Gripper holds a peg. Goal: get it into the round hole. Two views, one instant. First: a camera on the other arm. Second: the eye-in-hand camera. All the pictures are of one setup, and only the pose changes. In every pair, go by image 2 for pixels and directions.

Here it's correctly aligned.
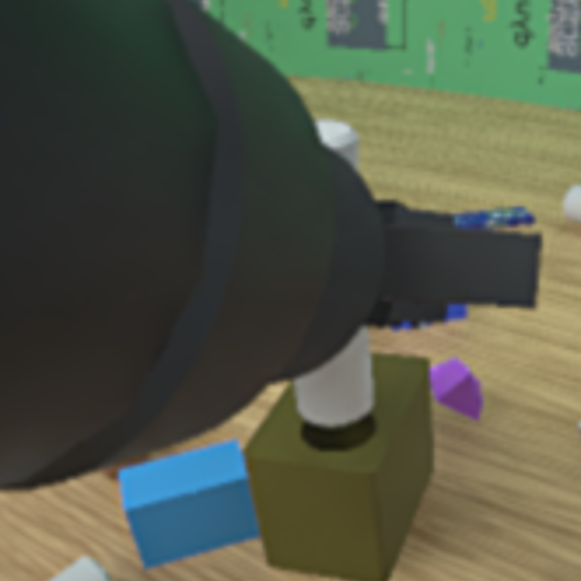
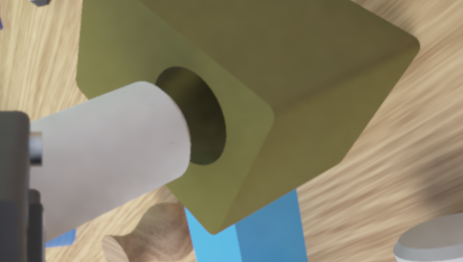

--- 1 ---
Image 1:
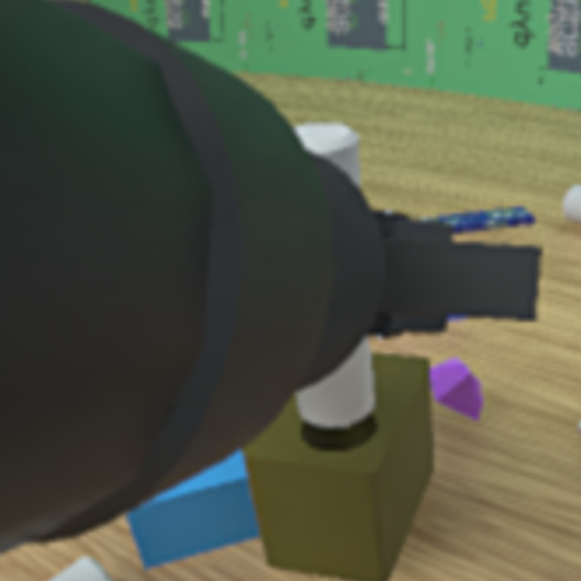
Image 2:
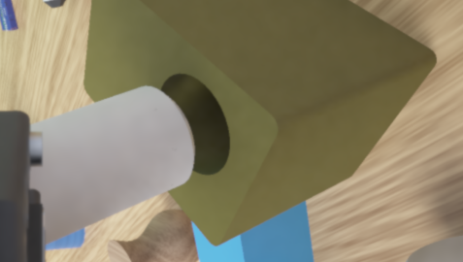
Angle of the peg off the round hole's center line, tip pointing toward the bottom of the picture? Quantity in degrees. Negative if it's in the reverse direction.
0
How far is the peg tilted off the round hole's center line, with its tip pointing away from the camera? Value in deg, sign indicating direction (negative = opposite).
0
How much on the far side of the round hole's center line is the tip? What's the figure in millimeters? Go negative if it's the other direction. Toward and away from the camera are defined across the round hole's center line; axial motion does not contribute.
0.1
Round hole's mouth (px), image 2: (191, 124)

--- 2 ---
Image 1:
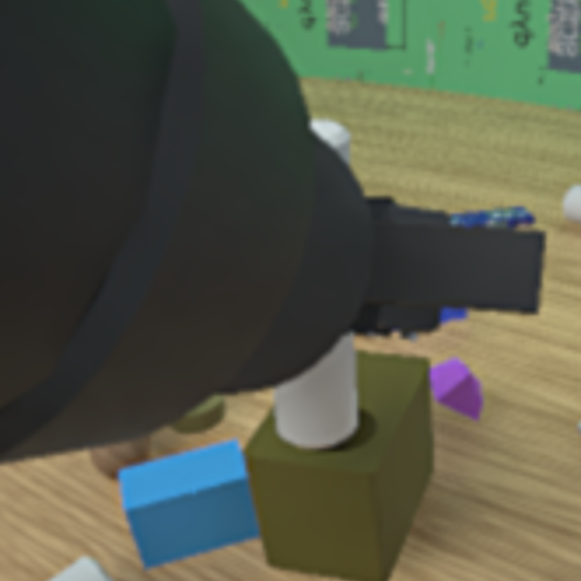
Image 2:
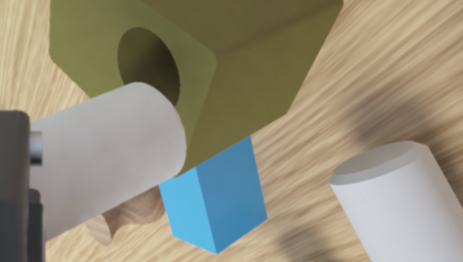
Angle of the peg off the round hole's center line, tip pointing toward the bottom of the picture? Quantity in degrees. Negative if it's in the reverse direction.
2
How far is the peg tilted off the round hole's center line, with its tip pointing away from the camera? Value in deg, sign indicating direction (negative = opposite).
1
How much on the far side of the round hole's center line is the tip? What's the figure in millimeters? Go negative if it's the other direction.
-11.6
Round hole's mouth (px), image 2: (146, 72)
